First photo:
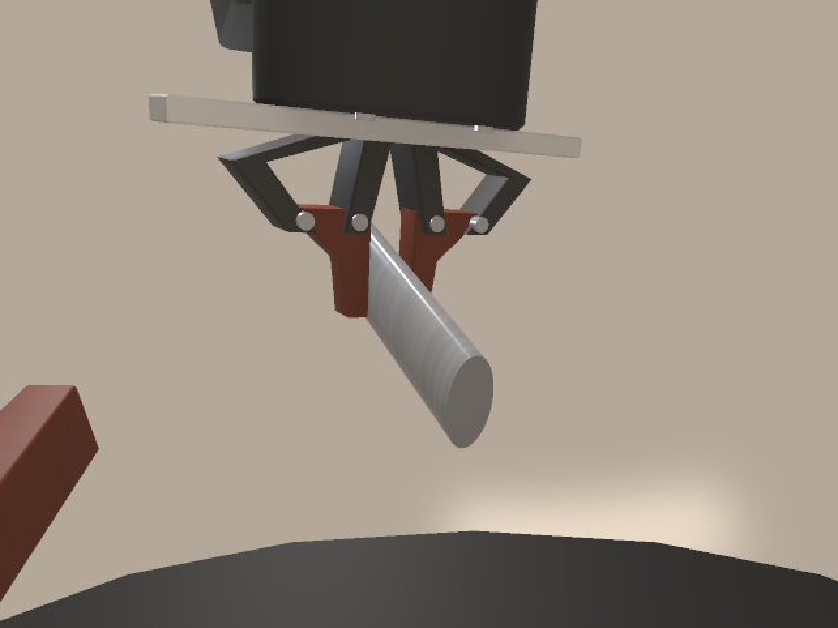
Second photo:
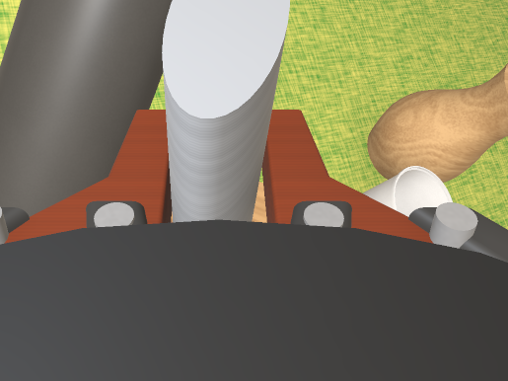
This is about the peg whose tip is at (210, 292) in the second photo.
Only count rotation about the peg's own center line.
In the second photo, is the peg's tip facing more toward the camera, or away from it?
away
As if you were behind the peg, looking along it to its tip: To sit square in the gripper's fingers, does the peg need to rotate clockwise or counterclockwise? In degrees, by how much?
11° counterclockwise
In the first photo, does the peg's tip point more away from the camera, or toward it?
toward
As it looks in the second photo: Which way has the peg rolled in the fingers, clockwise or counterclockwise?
clockwise
